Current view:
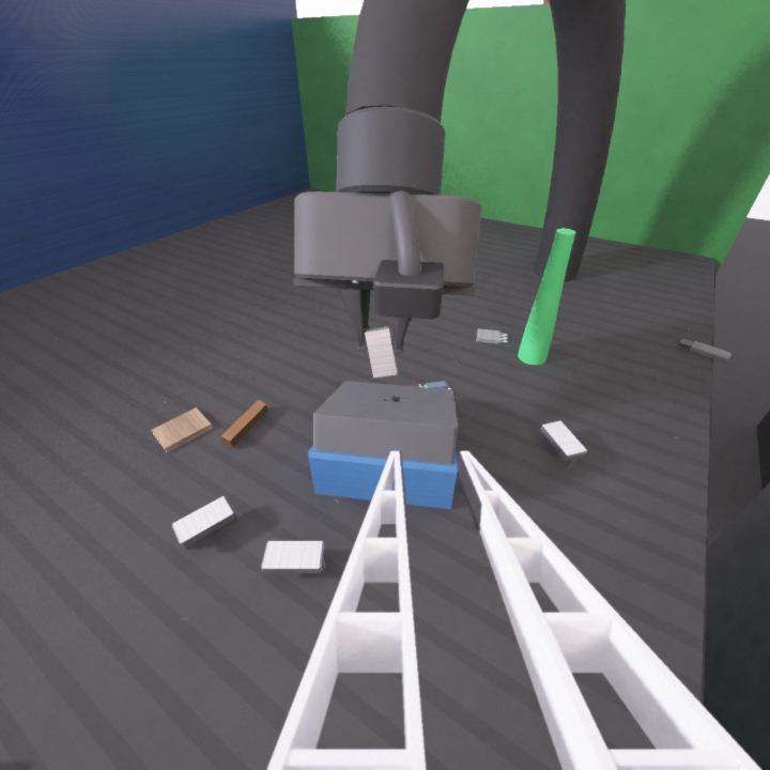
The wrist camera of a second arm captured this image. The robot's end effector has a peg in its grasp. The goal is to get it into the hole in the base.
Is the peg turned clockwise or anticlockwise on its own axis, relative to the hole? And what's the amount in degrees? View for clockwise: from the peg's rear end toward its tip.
0°
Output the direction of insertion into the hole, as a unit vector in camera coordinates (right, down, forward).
[-0.05, 0.97, 0.24]
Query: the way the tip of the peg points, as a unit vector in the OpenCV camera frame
[0.17, 0.93, 0.31]
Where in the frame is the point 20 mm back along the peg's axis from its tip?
[382, 349]
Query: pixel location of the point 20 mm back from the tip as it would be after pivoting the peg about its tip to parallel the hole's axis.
[388, 348]
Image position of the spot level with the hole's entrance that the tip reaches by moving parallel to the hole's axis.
[385, 402]
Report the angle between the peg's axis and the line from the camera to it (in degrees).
73°
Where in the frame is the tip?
[386, 373]
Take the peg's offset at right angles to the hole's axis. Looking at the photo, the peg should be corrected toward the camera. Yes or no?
No
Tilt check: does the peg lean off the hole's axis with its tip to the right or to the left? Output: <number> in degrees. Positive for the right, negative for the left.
13
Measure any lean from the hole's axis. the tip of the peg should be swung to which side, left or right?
left
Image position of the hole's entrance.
[396, 398]
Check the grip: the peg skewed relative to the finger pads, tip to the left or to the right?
right
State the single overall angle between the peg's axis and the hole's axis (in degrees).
14°
